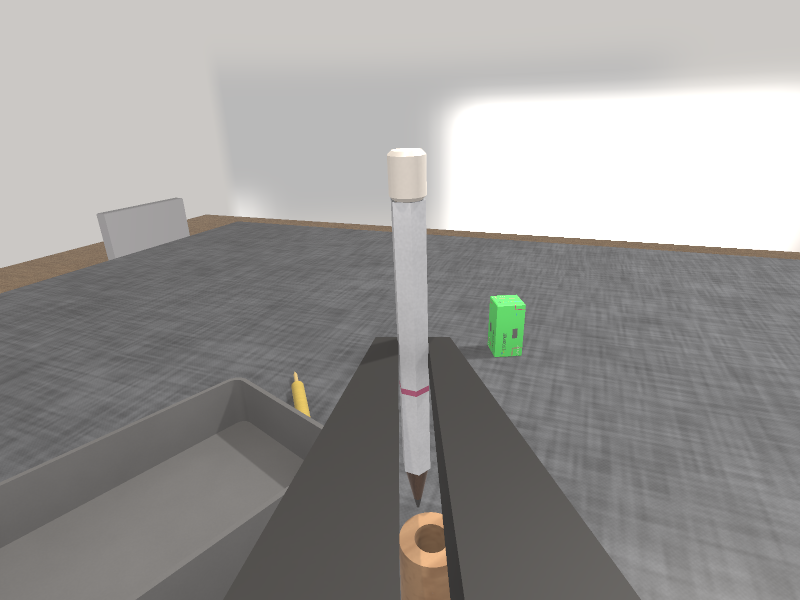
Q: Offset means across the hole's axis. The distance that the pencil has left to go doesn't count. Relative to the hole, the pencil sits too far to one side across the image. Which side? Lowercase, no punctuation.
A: left
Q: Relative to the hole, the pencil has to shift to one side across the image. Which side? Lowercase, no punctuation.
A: right
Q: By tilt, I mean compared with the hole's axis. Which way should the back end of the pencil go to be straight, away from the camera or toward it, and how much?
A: Away from the camera, 3 degrees.
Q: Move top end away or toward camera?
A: away
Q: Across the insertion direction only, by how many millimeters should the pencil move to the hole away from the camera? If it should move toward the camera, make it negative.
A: -10 mm
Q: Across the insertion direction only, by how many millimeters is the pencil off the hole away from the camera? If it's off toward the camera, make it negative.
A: +10 mm
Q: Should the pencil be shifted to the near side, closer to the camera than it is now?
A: Yes
